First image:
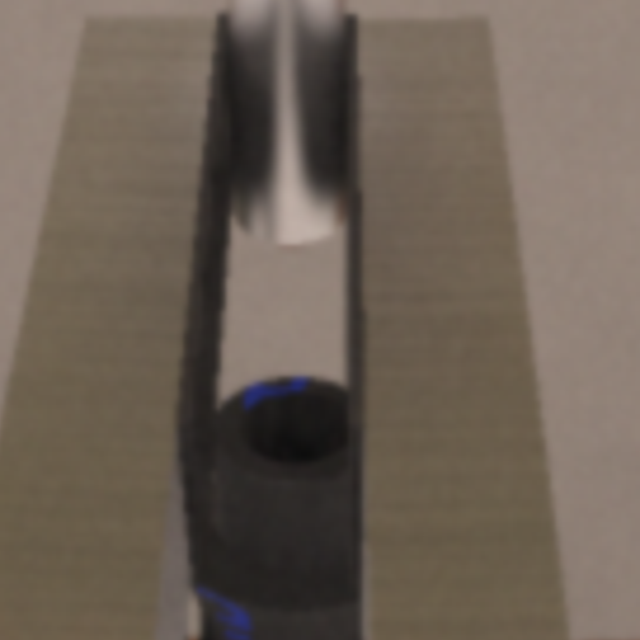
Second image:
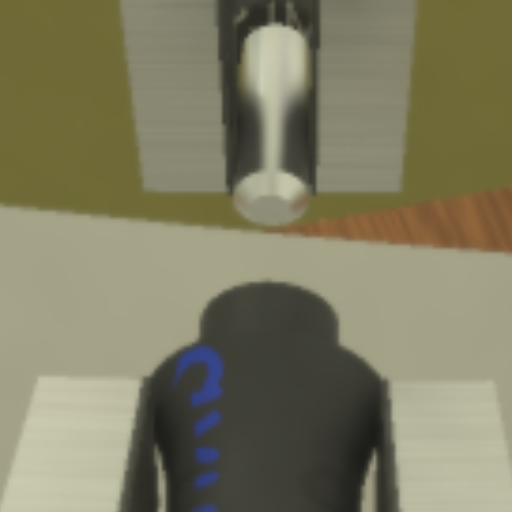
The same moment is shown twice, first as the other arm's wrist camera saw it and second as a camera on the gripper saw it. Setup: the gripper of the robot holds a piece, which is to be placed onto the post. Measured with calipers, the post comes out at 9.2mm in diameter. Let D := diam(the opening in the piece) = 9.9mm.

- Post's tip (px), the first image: (290, 232)
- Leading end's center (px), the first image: (295, 426)
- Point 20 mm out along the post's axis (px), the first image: (292, 412)
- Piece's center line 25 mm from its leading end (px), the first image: (298, 613)
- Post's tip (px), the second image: (270, 210)
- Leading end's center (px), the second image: (269, 325)
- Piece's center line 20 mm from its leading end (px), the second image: (264, 481)
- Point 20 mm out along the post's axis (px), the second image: (267, 340)
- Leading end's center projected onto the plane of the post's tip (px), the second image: (273, 196)
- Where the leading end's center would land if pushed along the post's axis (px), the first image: (293, 247)
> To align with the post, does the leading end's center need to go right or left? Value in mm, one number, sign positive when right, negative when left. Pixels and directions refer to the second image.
-0.2
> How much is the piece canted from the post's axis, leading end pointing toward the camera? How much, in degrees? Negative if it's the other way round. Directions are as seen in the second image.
0
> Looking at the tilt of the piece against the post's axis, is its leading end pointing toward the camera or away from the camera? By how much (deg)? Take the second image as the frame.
0 degrees
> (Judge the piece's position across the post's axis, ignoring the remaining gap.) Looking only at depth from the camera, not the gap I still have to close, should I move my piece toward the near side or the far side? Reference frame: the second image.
Toward the far side.
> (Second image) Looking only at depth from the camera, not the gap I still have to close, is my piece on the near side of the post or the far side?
It's on the near side.
